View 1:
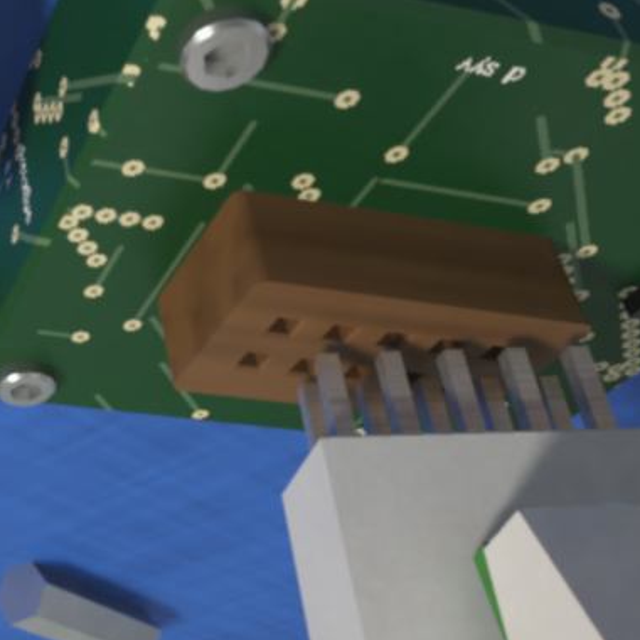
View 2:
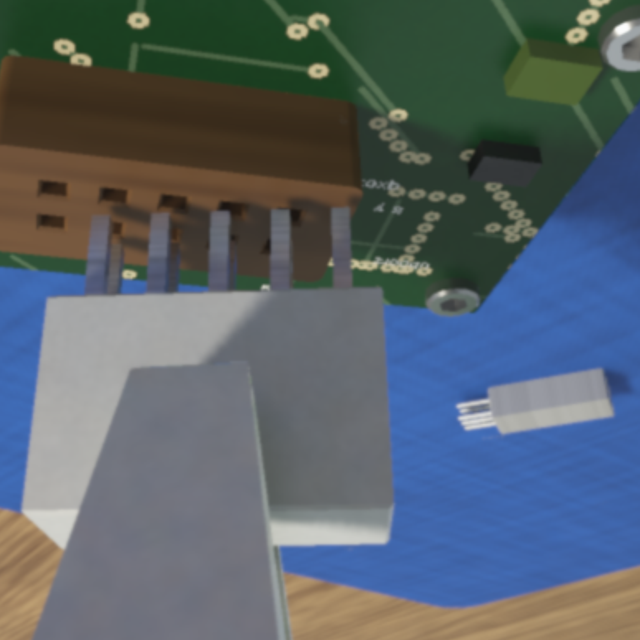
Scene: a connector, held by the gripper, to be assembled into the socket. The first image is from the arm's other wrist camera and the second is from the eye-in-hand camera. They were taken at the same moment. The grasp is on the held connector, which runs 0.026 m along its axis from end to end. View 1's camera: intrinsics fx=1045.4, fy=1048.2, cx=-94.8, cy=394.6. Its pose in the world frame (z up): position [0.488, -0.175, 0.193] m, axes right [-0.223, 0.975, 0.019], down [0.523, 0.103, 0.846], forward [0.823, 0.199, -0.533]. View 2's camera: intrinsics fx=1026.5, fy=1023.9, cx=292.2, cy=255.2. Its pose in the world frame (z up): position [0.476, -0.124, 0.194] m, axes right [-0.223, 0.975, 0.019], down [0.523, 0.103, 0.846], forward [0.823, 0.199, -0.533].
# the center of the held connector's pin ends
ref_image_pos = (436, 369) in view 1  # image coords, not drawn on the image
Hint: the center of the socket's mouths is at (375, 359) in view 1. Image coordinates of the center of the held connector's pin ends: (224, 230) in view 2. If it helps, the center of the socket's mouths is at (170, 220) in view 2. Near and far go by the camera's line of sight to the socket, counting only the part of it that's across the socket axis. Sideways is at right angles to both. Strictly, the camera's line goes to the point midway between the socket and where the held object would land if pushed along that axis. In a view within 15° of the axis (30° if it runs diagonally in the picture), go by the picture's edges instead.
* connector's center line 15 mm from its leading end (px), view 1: (484, 534)
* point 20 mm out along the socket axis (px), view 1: (442, 575)
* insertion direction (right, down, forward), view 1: [-0.02, -0.85, 0.53]
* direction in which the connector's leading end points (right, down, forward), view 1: [-0.01, -0.88, 0.48]
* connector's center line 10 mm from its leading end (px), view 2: (221, 335)
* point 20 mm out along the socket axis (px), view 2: (159, 432)
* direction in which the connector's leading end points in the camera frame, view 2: [-0.01, -0.88, 0.48]
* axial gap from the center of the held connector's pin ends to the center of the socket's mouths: 1.4 mm
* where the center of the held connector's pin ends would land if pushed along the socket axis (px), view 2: (224, 217)
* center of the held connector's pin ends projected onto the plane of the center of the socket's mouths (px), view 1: (432, 355)

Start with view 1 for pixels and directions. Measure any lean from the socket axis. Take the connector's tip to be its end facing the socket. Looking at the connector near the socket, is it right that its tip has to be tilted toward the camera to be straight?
No

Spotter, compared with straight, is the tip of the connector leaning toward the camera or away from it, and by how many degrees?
Toward the camera, 3°

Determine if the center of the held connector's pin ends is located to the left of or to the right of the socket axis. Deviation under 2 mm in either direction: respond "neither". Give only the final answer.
right

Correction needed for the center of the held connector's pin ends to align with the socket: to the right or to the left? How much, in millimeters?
left, 4.3 mm

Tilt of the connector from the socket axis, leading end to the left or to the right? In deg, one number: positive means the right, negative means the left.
2

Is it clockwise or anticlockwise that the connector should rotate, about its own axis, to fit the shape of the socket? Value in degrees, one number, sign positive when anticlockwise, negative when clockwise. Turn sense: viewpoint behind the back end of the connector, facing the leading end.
-16

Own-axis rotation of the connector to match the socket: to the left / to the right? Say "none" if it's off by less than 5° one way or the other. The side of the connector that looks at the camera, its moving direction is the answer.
right

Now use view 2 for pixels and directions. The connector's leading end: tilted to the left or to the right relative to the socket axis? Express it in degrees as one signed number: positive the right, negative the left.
0
